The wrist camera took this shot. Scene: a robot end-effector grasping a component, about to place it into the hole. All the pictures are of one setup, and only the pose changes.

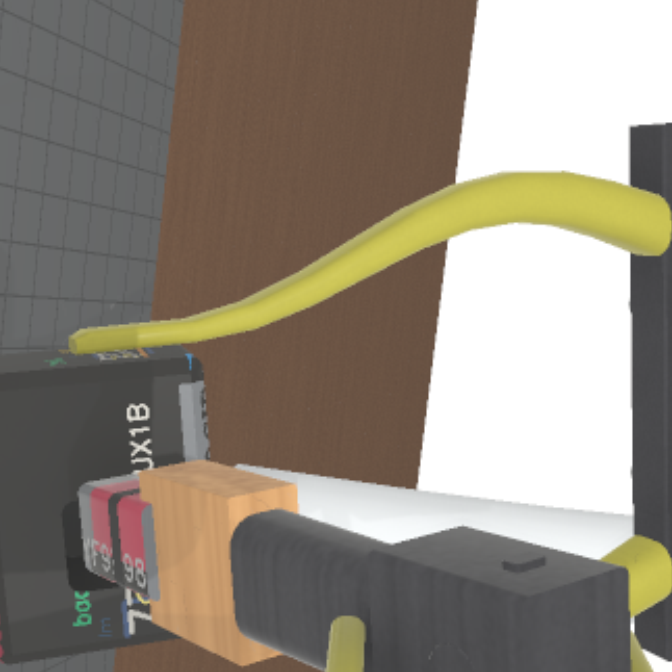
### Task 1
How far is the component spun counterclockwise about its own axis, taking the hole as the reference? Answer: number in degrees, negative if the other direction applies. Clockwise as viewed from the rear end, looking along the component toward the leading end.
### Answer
0
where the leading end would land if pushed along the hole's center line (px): (113, 512)

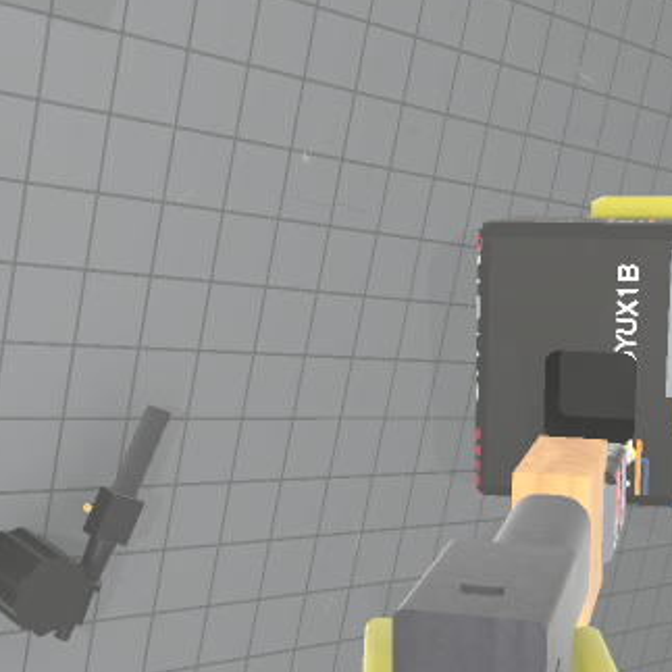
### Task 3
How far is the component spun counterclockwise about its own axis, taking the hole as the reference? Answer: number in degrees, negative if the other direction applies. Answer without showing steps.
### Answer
0
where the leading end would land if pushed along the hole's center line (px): (585, 478)

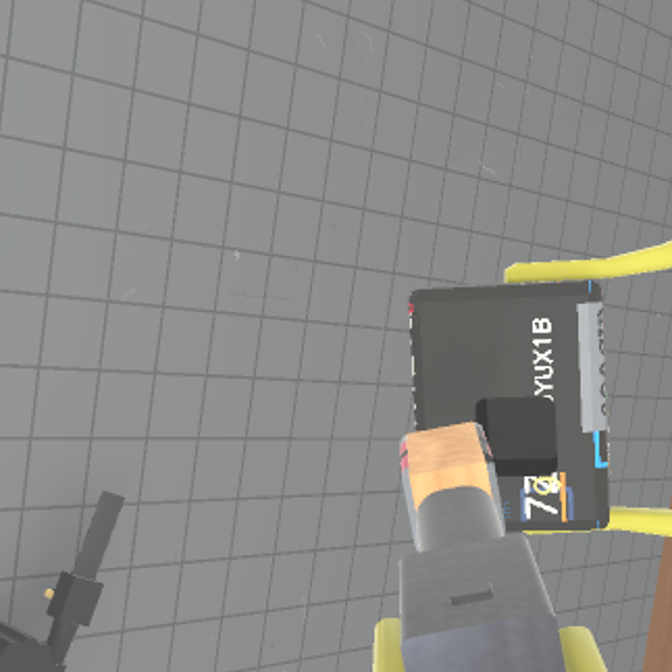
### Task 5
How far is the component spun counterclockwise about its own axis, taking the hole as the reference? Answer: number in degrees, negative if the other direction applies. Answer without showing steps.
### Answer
7
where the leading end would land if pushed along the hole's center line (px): (466, 440)

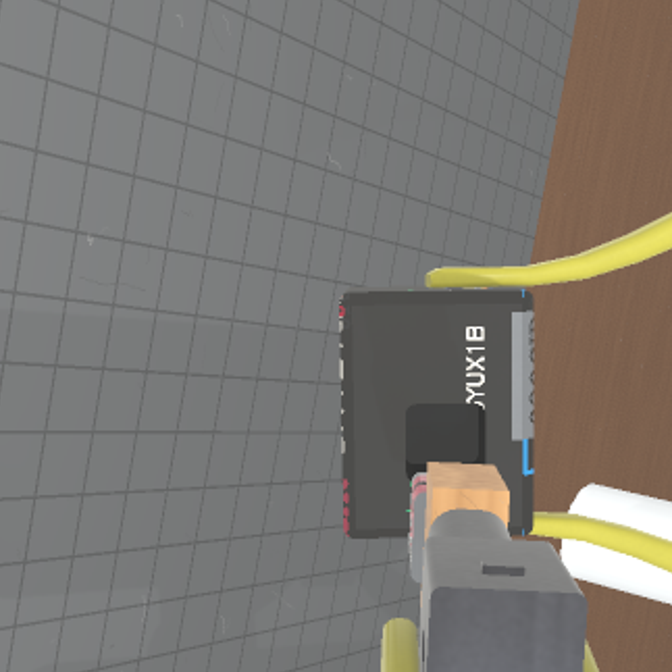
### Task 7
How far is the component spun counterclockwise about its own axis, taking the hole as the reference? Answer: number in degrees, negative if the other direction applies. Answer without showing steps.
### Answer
-4
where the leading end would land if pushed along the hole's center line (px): (444, 484)

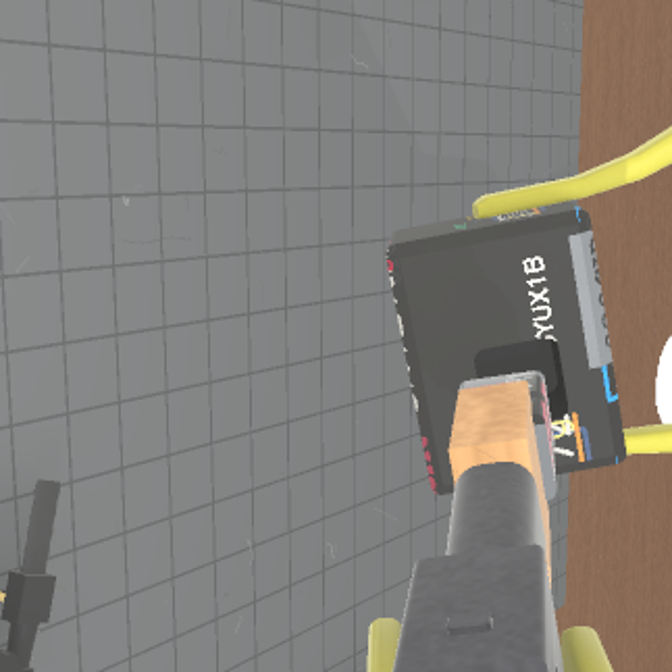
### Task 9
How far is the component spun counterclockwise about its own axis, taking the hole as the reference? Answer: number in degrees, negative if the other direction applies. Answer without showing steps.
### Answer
-1
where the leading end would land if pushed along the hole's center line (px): (502, 388)

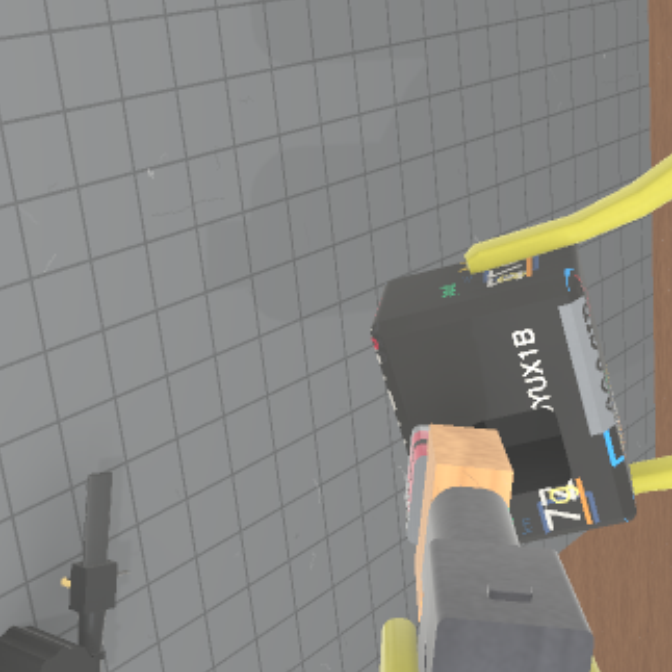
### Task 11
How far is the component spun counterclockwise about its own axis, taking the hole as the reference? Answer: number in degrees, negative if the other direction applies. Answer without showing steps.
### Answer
-22
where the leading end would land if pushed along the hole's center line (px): (451, 450)

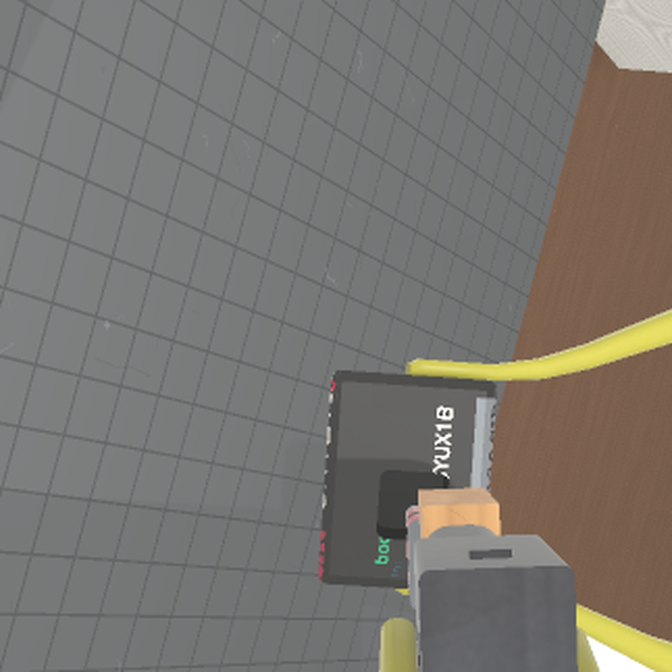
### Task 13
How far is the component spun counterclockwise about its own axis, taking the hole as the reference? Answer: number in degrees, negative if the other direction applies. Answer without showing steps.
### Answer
6
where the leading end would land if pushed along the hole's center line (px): (430, 506)

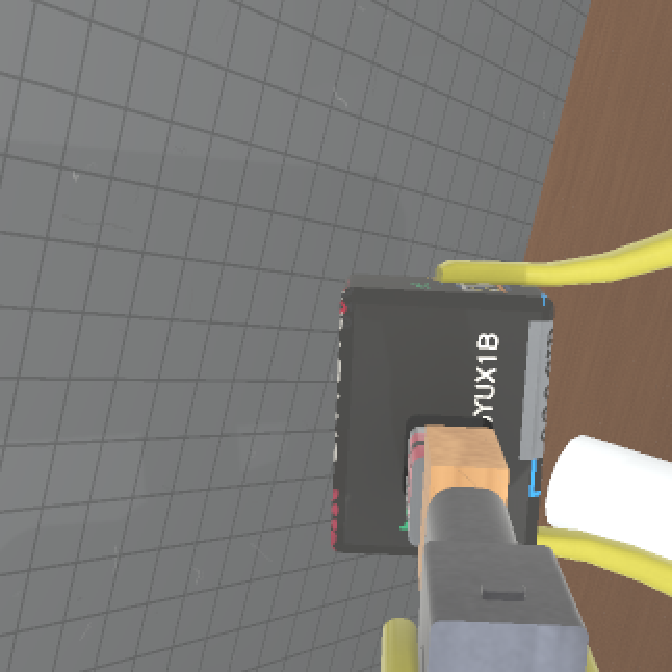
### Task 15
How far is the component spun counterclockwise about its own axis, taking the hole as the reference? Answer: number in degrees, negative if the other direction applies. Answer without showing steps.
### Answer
0
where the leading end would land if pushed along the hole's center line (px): (447, 458)
